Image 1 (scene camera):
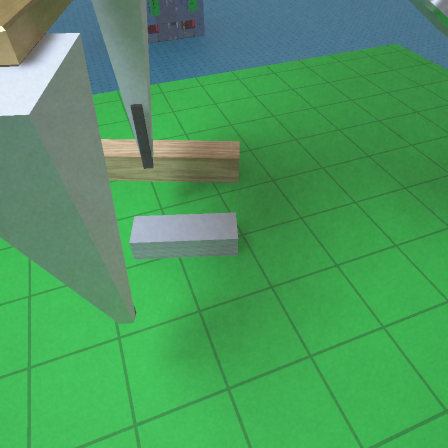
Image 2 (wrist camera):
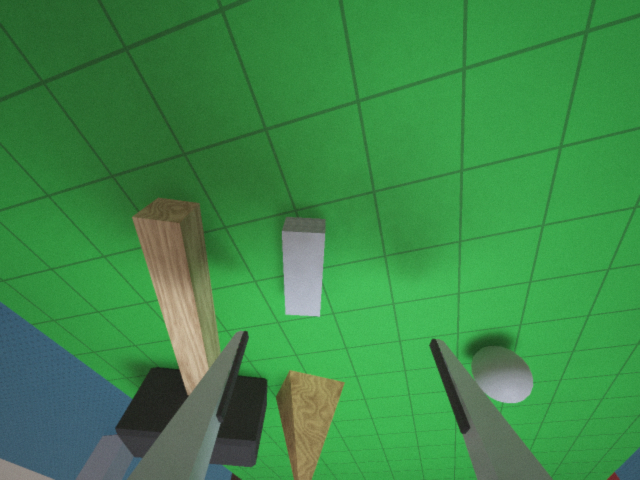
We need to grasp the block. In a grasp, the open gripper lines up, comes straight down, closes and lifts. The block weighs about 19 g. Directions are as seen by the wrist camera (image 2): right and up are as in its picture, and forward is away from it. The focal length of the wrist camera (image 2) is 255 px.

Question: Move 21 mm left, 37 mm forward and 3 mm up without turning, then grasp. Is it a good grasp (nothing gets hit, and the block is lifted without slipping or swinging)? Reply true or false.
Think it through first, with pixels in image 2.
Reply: Open fingertips: (232, 309) and (375, 315)
Their height above the table: 7 mm
Way in: clear.
Between the pads: nothing. They close 3 mm to the side of it.
Answer: false
